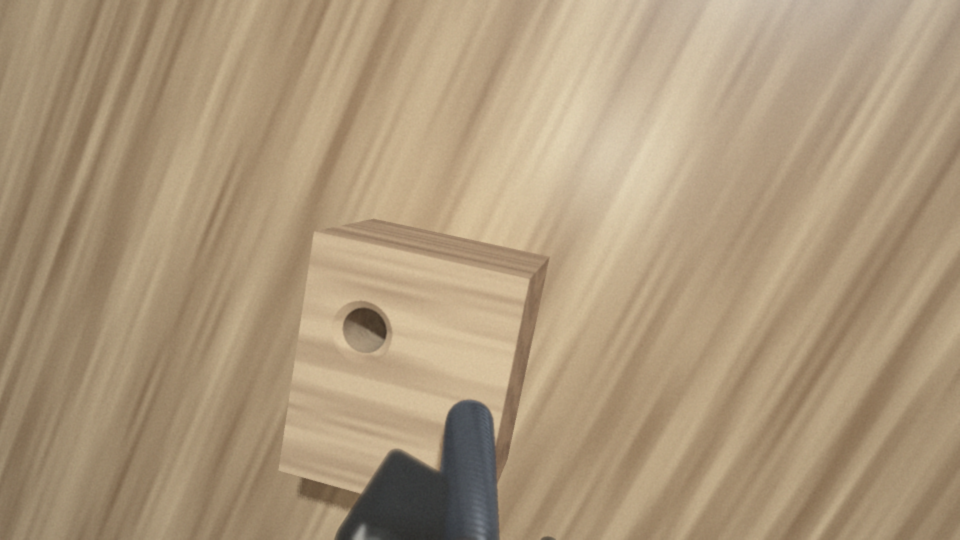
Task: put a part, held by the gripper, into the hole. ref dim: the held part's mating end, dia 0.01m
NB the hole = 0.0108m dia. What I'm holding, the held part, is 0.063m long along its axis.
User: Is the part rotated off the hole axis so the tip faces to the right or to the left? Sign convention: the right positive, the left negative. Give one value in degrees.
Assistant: -11
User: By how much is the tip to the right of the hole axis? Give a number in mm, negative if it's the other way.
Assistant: +28.6
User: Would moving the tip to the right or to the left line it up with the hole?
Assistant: left
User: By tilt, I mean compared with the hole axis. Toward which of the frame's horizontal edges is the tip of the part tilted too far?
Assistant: Toward the top edge
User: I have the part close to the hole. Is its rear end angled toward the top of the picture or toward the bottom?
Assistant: Bottom
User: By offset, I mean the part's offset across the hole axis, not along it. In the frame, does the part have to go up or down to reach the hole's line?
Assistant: It has to go up in the frame.
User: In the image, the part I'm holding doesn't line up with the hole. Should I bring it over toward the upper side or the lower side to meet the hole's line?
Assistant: upper
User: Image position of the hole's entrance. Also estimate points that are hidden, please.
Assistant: x=361, y=332
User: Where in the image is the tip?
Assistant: x=469, y=421
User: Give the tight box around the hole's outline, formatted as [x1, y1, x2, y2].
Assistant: [339, 309, 384, 355]
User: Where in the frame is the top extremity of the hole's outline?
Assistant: x=361, y=309
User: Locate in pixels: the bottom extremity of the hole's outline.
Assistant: x=362, y=355
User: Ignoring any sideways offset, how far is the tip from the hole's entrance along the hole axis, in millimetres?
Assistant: 15.8 mm
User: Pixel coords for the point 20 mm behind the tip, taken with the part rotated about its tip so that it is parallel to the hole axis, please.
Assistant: x=446, y=458
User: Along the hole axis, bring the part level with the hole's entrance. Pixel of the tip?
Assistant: x=484, y=397
